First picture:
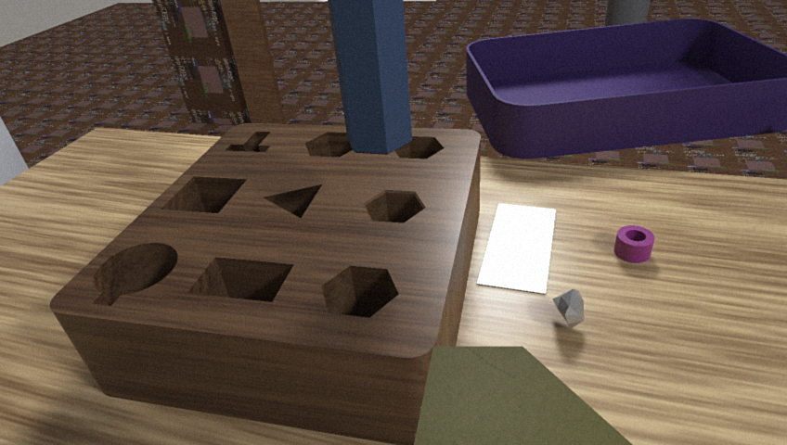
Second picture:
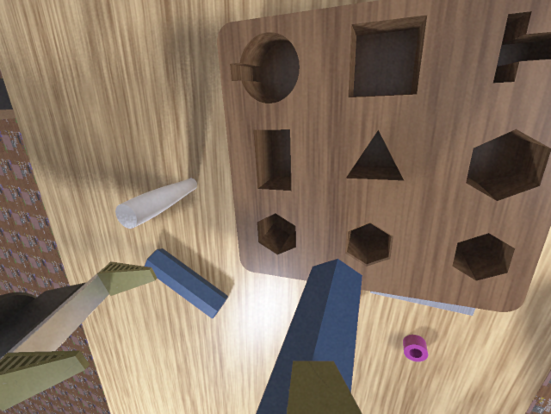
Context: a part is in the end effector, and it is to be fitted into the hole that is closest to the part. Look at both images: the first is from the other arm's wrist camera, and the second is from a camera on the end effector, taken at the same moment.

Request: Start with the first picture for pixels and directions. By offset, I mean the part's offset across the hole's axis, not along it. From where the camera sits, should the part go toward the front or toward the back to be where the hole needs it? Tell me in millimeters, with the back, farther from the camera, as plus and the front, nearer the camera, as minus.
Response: +14.5 mm
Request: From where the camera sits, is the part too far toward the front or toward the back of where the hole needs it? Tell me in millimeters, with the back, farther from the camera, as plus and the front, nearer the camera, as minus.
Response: -14.5 mm
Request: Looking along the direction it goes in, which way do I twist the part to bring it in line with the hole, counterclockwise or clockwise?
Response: Twist it 2.3° counterclockwise.
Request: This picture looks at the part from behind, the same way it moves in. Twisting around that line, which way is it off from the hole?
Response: Clockwise.
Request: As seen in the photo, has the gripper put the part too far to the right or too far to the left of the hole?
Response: It has put it too far to the left.
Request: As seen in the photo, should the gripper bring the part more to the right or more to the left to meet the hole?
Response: It should bring it more to the right.
